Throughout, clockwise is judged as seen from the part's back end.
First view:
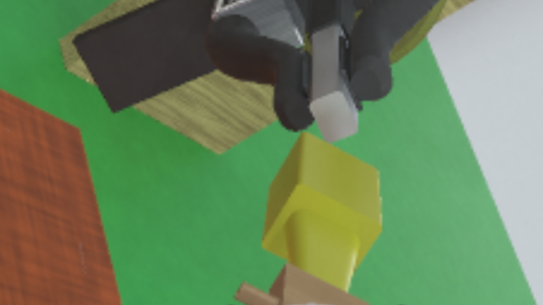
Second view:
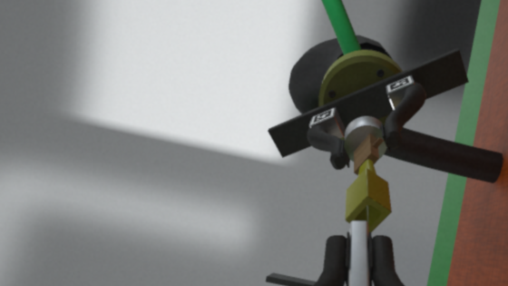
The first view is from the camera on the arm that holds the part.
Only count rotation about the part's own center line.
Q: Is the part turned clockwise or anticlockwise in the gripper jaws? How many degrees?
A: Clockwise, 30°
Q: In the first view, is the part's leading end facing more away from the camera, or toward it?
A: Away
